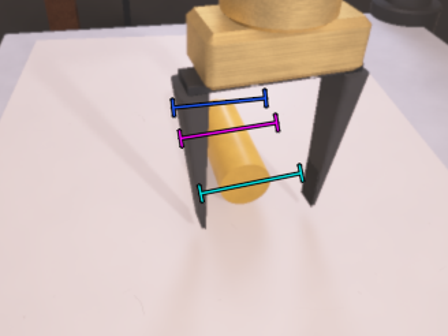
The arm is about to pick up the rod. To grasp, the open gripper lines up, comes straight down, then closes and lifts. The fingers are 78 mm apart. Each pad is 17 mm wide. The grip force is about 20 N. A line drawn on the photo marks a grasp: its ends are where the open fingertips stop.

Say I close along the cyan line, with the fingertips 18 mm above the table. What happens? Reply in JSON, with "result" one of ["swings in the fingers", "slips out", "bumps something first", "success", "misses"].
{"result": "success"}
